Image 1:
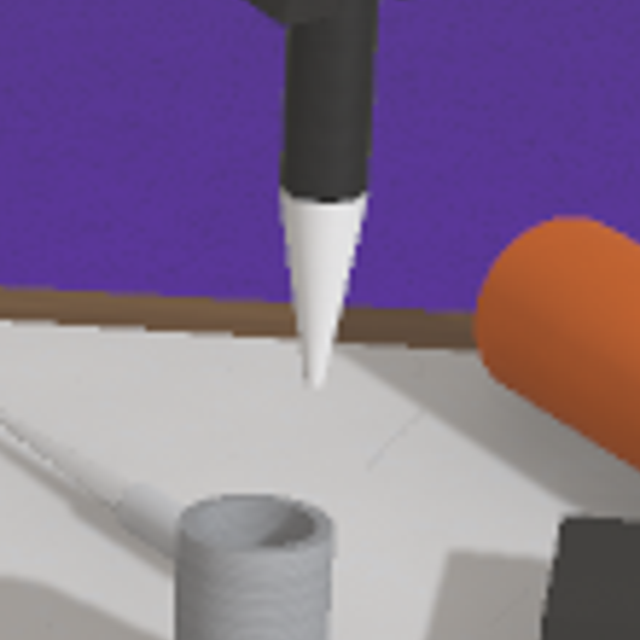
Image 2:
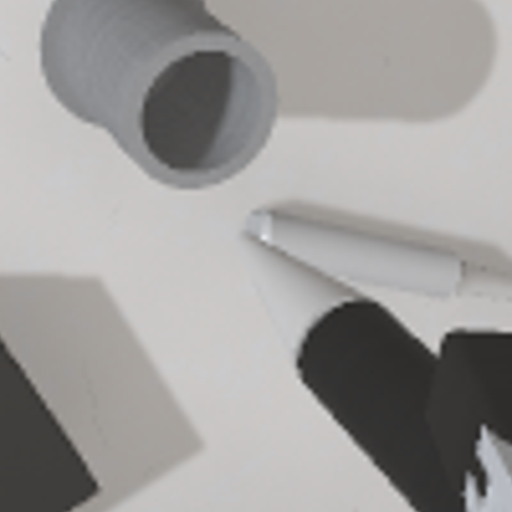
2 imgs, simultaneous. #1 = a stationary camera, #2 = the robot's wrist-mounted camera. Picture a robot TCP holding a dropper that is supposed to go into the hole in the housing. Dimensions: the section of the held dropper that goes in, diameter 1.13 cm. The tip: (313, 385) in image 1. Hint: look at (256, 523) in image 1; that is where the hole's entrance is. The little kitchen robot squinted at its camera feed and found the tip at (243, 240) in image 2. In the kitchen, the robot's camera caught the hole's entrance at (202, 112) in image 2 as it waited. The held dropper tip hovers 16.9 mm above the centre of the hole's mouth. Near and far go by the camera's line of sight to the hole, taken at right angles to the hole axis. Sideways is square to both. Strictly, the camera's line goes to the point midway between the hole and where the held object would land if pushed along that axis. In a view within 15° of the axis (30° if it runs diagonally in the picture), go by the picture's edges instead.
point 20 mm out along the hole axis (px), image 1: (262, 379)
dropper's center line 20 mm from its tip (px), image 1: (321, 238)
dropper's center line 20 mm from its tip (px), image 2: (318, 318)
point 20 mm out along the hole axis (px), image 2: (267, 172)
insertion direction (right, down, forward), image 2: [-0.26, -0.28, 0.92]
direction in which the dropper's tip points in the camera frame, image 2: [-0.27, -0.29, 0.92]
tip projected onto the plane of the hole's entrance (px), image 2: (190, 185)
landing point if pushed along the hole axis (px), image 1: (307, 505)
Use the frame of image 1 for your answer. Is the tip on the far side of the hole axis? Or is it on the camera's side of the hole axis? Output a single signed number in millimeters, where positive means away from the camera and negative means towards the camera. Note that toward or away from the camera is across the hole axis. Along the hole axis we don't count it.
7.1
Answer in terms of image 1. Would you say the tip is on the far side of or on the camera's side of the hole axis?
far side
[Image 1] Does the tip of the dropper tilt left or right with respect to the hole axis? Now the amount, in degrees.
0°
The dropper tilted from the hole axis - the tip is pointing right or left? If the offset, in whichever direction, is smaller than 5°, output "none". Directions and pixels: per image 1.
none
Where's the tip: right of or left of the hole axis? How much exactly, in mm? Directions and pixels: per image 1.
6.6 mm right
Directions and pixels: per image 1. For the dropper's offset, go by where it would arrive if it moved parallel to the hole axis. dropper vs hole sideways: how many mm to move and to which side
6.6 mm, left
